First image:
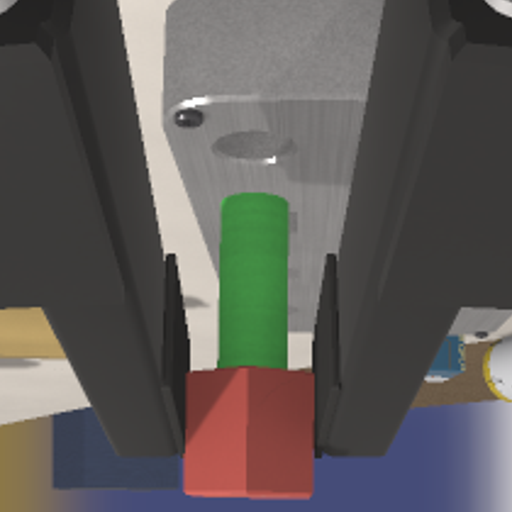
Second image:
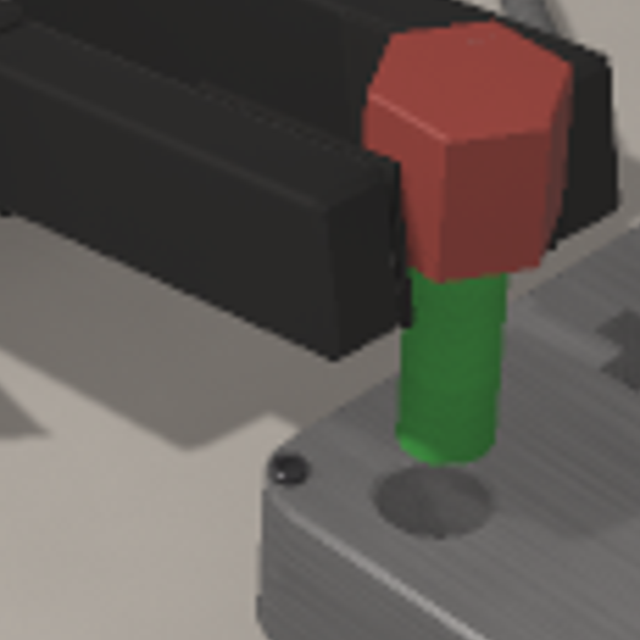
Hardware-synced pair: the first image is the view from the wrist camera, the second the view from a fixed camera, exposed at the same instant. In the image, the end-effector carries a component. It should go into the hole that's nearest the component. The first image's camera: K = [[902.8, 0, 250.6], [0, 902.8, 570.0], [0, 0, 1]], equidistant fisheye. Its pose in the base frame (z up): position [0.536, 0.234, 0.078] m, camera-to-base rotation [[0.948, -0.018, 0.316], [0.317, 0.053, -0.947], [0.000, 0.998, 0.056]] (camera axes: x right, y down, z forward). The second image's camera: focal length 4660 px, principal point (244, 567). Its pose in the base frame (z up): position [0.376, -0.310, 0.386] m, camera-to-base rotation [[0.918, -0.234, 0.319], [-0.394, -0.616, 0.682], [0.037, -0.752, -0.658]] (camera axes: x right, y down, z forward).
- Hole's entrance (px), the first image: (254, 148)
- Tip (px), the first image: (254, 203)
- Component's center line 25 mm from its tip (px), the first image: (252, 334)
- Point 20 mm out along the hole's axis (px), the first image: (254, 248)
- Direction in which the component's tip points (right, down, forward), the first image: [0.01, -1.00, -0.05]
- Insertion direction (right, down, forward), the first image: [0.00, -1.00, -0.06]
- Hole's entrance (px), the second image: (434, 496)
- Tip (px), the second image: (445, 433)
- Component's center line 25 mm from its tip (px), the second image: (457, 274)
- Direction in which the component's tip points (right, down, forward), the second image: [-0.03, 0.75, 0.66]
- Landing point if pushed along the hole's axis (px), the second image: (440, 500)
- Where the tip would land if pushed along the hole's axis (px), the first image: (254, 150)
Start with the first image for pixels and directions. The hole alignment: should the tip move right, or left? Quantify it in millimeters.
0 mm
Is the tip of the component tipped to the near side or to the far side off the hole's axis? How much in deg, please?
0.1° to the far side
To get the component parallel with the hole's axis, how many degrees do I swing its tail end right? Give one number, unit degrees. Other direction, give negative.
0.8
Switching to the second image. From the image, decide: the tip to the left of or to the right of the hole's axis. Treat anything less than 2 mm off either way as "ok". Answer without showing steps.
ok
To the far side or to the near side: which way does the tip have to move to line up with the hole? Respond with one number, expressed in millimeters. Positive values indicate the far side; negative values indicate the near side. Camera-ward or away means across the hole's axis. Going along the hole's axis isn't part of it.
1
